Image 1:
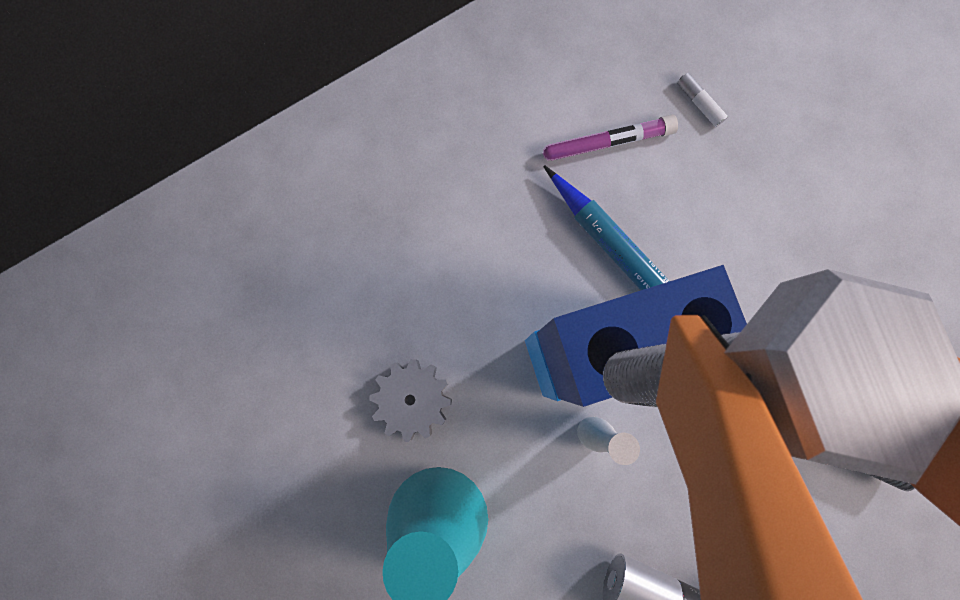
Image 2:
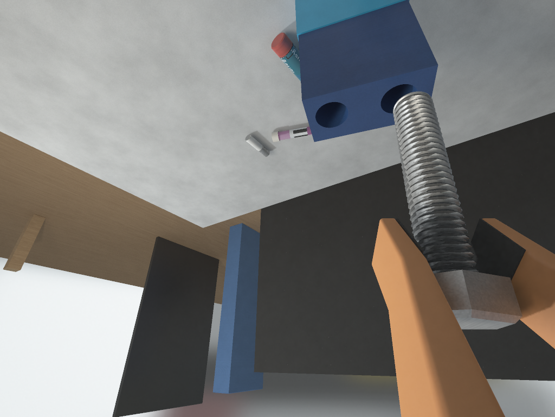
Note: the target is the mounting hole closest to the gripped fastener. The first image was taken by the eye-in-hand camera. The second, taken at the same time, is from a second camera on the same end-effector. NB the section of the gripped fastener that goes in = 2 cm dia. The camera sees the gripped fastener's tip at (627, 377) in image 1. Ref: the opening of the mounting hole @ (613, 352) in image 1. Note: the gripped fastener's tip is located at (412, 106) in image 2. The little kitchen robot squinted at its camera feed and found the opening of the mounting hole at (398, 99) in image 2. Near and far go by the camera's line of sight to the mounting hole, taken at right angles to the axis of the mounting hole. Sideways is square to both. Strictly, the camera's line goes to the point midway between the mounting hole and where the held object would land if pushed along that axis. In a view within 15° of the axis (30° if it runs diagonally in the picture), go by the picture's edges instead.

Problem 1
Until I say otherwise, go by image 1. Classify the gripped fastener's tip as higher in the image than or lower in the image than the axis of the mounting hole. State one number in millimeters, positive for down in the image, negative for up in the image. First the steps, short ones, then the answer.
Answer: Tip at (627, 377), mounting hole at (613, 352)
Gap along the axis ≈ 17.9 mm
Pushed straight in, it lands at (615, 376)
Its miss has a component of 25.0 px down in the image
Scale that way ≈ 2.47 px/mm
Offset = 25.0 / 2.47 = 10.1 mm
Answer: 10.1
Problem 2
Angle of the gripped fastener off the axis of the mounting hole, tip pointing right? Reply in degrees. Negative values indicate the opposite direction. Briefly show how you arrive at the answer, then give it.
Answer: Tip at (627, 377)
50 mm back along its center line: (693, 376)
If it were straight, that would be at (678, 377)
The difference has a component of 15.6 px right
At about 3.64 px/mm, that's 15.6 / 3.64 = 4.3 mm
Its back end leans asin(4.3 / 50) = 5° that way, so its tip points left
Answer: -5
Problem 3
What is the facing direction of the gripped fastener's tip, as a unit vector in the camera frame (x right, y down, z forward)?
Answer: [-0.09, 0.16, 0.98]
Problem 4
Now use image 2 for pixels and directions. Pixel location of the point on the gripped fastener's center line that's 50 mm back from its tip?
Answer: (428, 181)
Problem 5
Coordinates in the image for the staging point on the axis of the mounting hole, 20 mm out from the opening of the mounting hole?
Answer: (406, 123)
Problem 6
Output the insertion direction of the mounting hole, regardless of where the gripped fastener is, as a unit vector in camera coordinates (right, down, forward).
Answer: [0.00, -0.87, 0.49]
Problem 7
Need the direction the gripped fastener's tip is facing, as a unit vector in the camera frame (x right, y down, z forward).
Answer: [0.09, -0.87, 0.48]
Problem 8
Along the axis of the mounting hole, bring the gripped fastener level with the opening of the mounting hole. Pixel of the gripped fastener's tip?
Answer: (404, 84)
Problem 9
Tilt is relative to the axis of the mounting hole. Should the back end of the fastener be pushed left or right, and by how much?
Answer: Right, 4°
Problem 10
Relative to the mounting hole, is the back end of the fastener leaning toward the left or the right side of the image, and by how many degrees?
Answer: Toward the left side, 4 degrees
